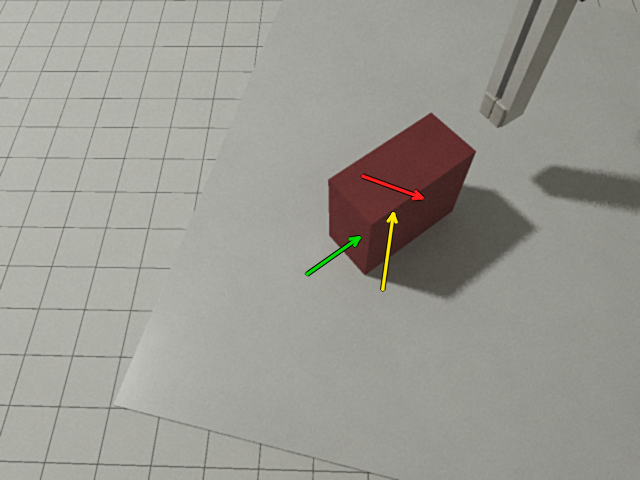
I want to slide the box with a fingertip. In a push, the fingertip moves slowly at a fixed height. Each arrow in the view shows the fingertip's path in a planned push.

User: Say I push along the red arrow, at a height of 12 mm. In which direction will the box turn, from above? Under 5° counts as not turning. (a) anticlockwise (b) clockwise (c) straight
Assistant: b
